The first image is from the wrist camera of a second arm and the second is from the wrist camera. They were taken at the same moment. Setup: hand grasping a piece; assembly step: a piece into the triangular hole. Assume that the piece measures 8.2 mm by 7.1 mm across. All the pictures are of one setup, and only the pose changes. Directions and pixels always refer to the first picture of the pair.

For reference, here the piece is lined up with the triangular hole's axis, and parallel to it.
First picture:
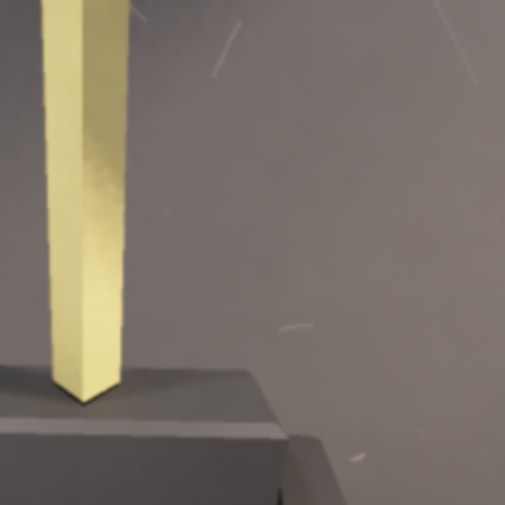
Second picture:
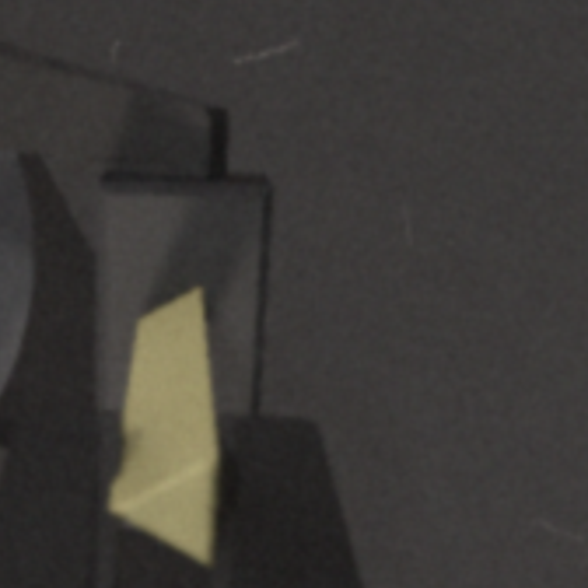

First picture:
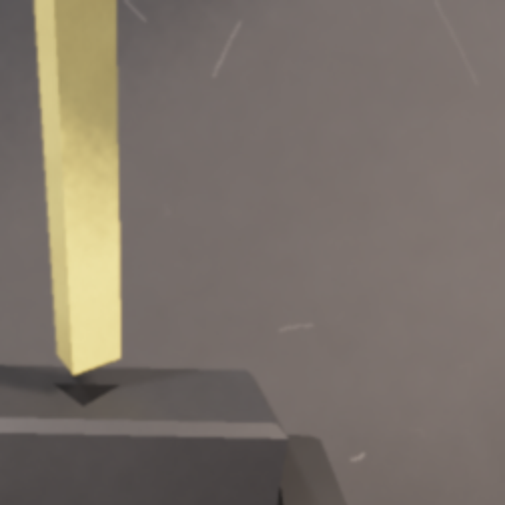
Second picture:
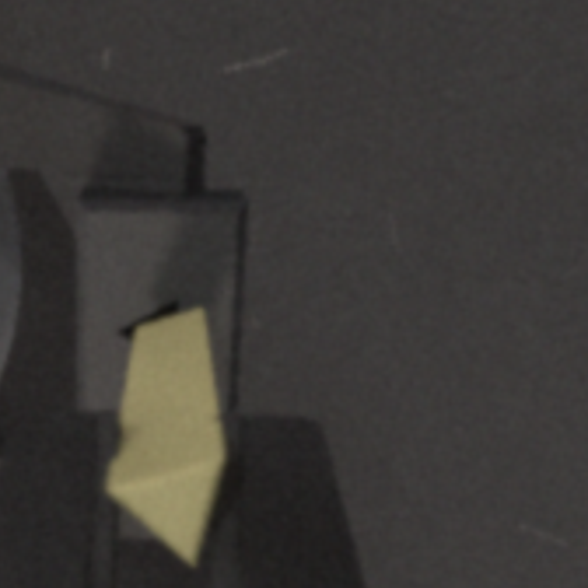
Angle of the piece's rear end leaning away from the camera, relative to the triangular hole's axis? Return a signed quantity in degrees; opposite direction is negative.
0
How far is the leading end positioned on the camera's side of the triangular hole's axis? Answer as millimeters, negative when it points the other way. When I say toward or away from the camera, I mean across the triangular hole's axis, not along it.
-2.3
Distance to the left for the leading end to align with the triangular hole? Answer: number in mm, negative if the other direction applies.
-0.2
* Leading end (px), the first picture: (83, 364)

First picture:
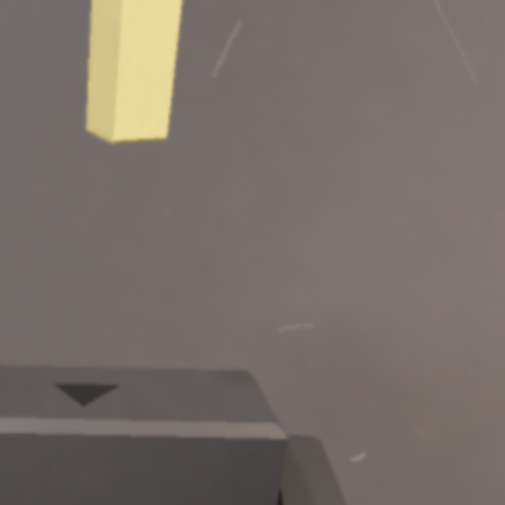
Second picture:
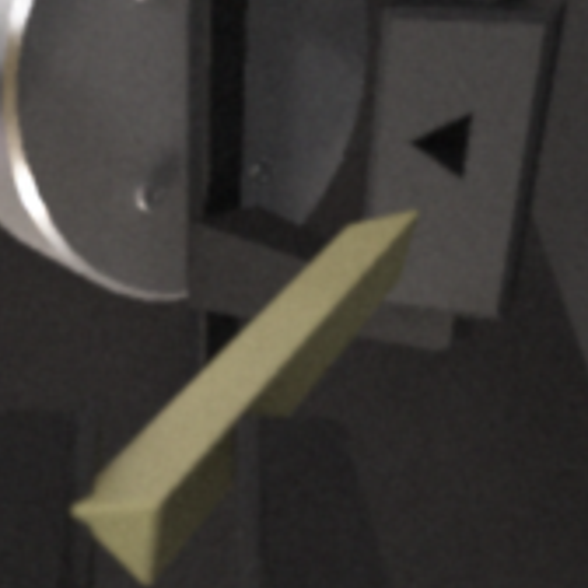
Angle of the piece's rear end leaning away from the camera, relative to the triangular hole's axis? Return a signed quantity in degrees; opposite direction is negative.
-6
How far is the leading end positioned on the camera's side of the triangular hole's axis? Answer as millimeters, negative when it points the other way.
+1.5
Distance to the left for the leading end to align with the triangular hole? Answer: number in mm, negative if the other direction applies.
+3.7
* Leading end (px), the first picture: (121, 139)

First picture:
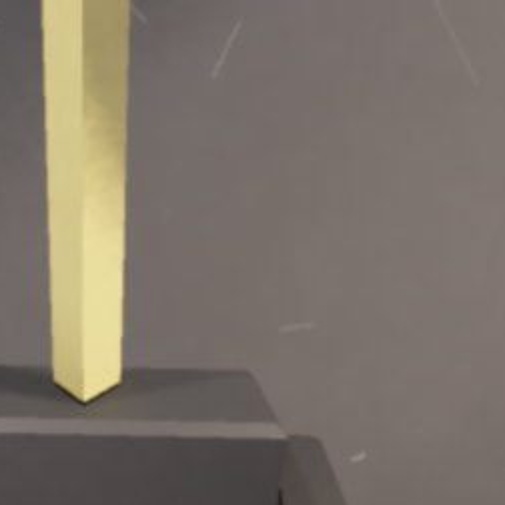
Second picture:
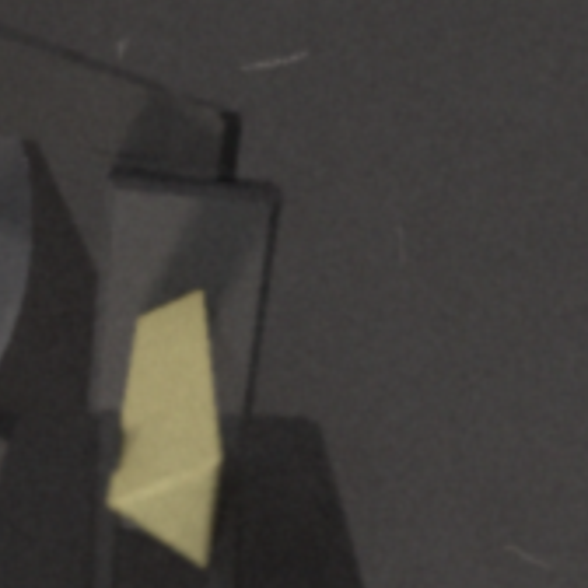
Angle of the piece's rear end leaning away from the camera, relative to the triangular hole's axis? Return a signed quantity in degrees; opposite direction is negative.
0
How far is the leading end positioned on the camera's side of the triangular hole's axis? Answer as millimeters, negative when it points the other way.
0.0
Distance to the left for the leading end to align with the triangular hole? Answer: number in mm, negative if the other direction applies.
0.0
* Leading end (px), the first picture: (85, 389)

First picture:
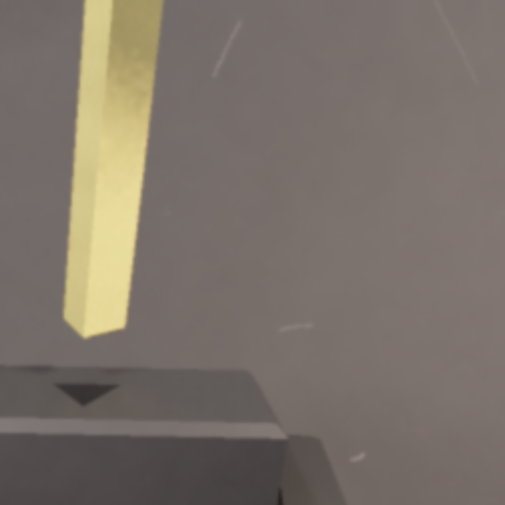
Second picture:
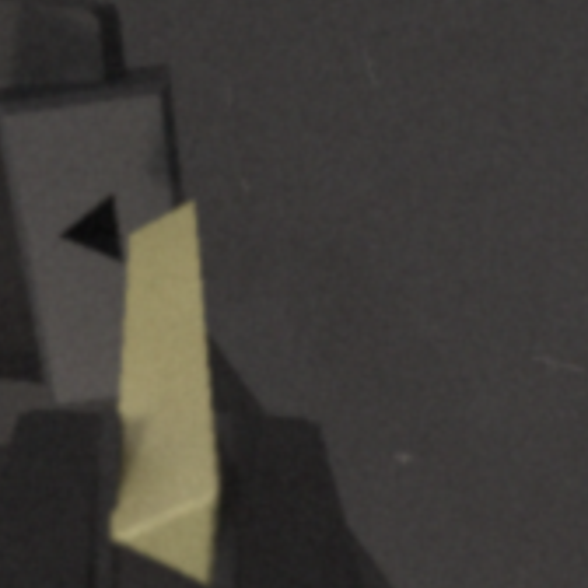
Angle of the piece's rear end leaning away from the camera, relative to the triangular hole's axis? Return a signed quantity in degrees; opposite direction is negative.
-1
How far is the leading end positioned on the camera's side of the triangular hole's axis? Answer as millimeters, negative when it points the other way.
-8.7
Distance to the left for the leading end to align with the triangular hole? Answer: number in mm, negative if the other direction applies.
+0.6
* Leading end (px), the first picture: (90, 330)

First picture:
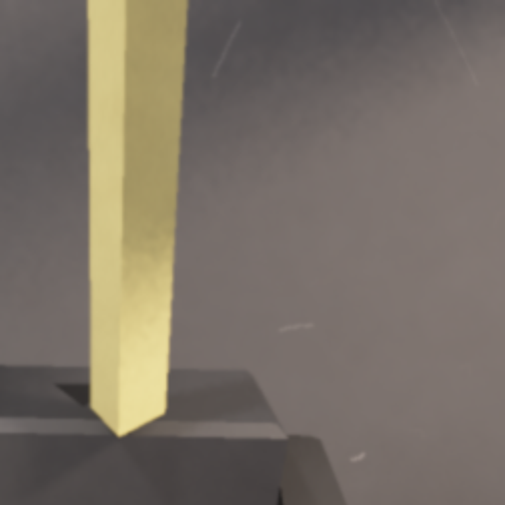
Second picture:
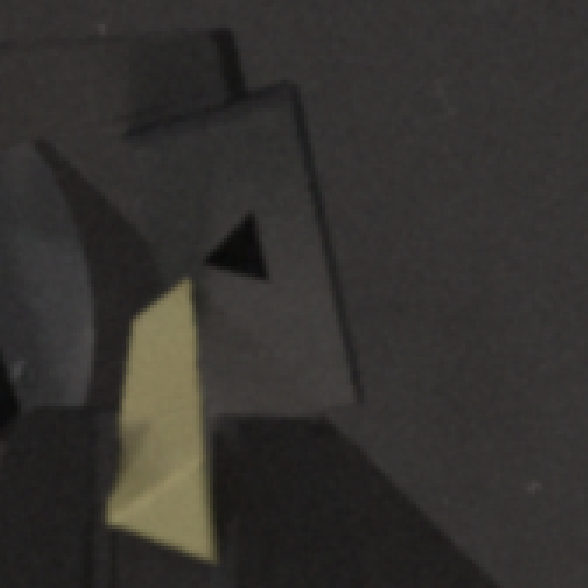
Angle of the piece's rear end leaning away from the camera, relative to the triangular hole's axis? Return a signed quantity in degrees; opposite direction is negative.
0
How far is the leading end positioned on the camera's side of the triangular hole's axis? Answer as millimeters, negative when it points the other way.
+9.5
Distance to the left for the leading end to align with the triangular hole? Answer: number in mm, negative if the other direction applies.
+4.6
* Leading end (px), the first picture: (124, 421)
